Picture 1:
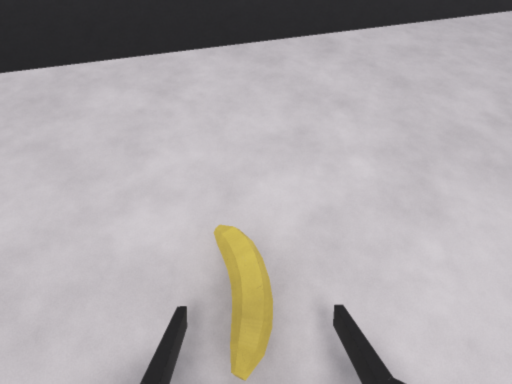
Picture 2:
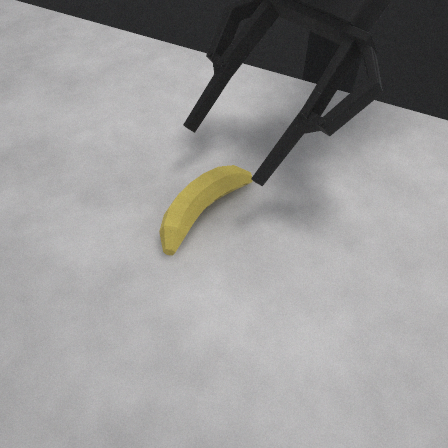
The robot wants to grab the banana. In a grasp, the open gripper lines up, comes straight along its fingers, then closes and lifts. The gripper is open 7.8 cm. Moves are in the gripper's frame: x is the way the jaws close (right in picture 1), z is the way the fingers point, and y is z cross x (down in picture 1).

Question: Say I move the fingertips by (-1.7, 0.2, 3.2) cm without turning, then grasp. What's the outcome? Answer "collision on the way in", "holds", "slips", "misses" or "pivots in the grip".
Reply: holds

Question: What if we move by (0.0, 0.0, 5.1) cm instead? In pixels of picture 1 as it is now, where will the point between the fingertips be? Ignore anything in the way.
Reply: (256, 272)
